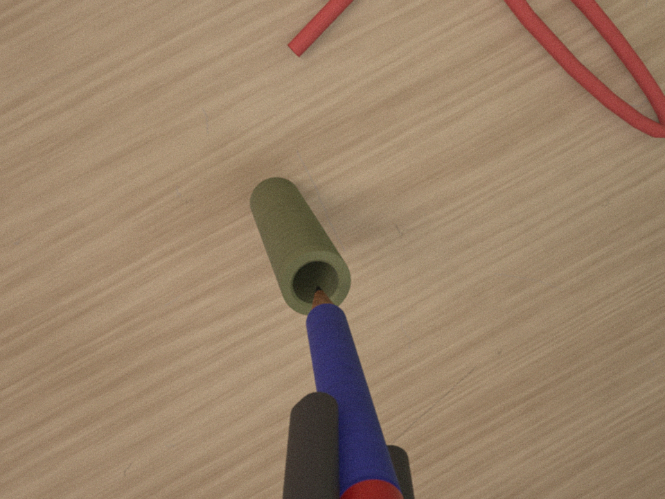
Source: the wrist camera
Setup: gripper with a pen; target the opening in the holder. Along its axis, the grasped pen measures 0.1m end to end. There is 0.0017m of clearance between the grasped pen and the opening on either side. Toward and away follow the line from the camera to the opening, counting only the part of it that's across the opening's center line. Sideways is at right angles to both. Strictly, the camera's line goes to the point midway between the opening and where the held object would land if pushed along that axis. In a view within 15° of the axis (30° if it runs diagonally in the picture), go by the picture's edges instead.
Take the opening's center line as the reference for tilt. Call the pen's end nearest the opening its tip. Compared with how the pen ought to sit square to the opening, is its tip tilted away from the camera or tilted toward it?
Away from the camera
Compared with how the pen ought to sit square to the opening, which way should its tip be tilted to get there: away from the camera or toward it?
Toward it
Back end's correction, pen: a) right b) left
a
